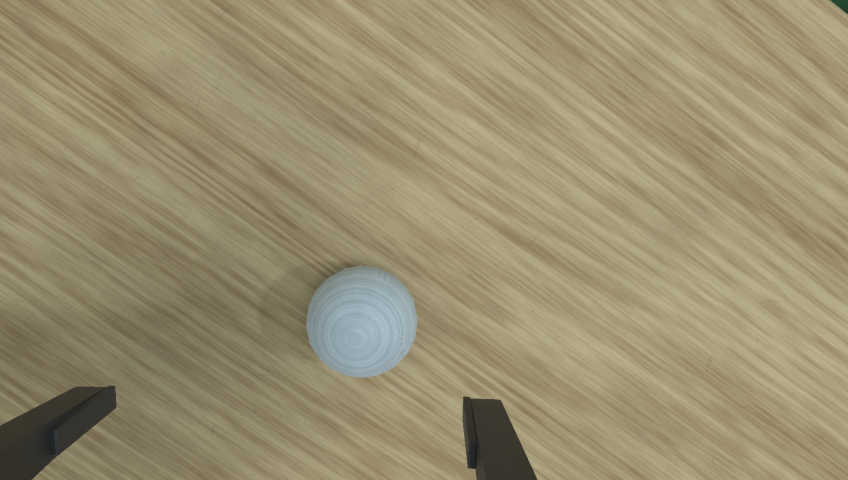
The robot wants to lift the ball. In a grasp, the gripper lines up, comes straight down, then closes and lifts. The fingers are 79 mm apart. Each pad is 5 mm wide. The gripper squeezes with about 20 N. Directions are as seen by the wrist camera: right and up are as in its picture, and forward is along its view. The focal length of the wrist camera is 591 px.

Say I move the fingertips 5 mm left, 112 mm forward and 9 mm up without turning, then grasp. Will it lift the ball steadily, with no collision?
Yes

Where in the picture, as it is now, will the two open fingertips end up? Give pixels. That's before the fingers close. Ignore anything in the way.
(244, 304) and (432, 310)

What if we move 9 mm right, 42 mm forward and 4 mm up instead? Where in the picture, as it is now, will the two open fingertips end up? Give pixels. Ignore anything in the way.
(220, 345) and (483, 353)

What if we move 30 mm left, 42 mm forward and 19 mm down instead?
(91, 422) and (354, 431)
